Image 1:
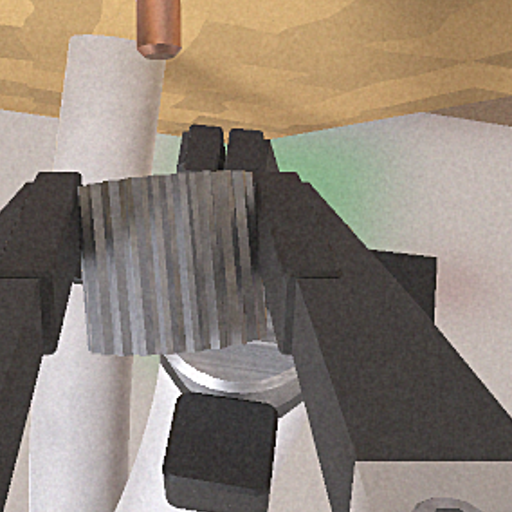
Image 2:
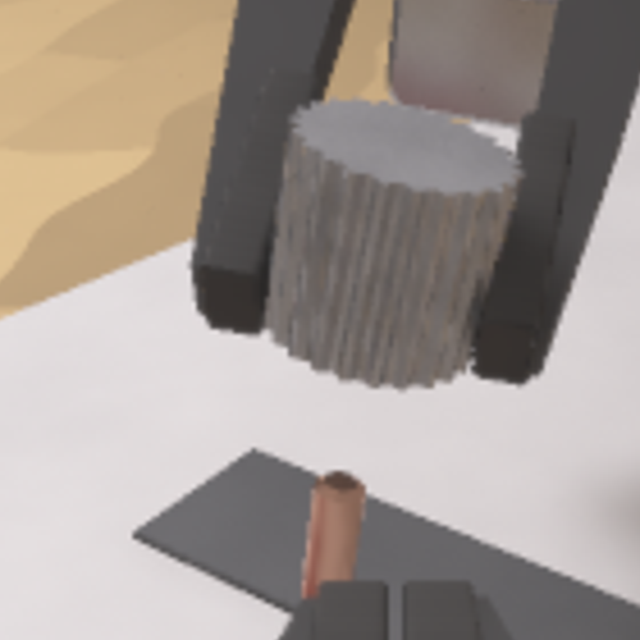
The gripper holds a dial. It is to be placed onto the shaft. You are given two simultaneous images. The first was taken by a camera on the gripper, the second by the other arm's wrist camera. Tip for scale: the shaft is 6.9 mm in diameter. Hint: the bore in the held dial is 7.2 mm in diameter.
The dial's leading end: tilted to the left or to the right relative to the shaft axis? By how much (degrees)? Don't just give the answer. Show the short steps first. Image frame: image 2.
Leading end at [367, 333]
20 mm back along its center line: [401, 173]
If it were straight, that would be at [389, 170]
The difference has a component of 12.3 px to the right
At about 8.93 px/mm, that's 12.3 / 8.93 = 1.4 mm
Its rear end leans asin(1.4 / 20) = 4° that way, so its leading end points to the left
Answer: left, 4 deg

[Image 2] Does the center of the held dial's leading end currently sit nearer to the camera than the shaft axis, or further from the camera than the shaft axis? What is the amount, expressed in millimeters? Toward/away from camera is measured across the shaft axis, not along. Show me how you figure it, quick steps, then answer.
Image 2: leading end at [367, 333], shaft at [341, 480]
Image 1: leading end at [164, 181], shaft at [159, 56]
Let g be the gap along the axis, d the offset away from image 2's camera, and s the offset to the right in image 2
s ≈ 0.8 mm
In image 2 it looks 18.2 mm out along the axis: 0.84 g + 0.54 d = 18.2
In image 1 it looks 18.0 mm out along the axis: 0.97 g - 0.22 d - 0.03 s = 18.0
Solving: g = 19.4 mm, d = 3.5 mm
Answer: further, 3.5 mm
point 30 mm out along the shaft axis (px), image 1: [163, 254]
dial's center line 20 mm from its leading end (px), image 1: [176, 318]
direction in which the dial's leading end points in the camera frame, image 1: [-0.09, -1.00, 0.04]
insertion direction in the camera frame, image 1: [-0.02, -1.00, 0.04]
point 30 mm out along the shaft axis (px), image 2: [370, 261]
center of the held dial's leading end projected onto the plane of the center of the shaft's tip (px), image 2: [349, 466]
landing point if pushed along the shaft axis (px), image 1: [161, 50]

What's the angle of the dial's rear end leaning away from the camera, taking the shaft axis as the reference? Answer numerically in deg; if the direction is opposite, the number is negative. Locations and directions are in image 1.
0
